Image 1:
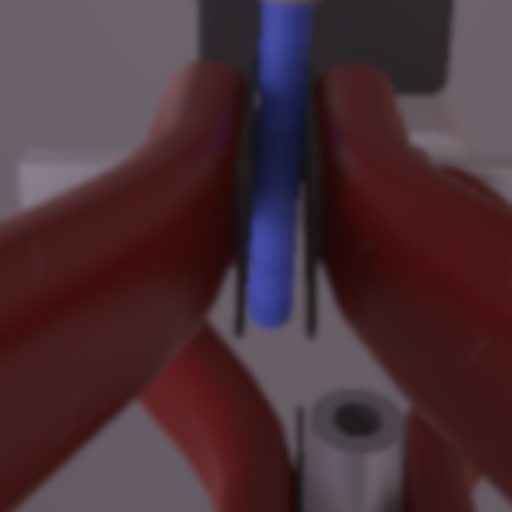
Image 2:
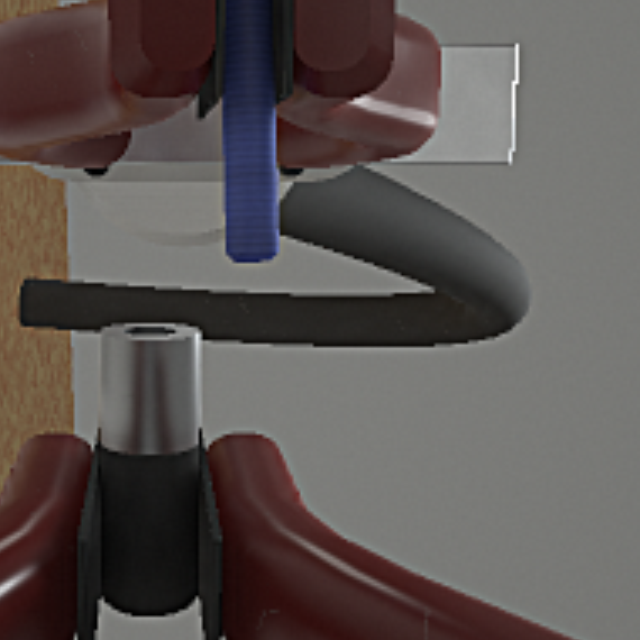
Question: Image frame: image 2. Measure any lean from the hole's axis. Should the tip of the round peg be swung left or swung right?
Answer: It should be swung left.
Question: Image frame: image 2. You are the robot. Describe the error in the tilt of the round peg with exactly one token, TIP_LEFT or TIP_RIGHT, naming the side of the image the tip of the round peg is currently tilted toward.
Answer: TIP_RIGHT
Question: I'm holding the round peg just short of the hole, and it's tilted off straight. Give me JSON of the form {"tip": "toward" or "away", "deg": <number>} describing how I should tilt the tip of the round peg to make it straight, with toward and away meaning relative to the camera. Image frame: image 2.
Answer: {"tip": "away", "deg": 6}
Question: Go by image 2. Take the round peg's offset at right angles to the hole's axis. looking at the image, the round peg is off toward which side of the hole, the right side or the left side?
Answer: the right side
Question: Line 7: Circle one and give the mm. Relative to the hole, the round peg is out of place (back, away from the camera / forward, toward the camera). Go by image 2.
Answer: Forward, toward the camera, 4.8 mm
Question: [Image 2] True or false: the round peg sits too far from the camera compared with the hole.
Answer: False
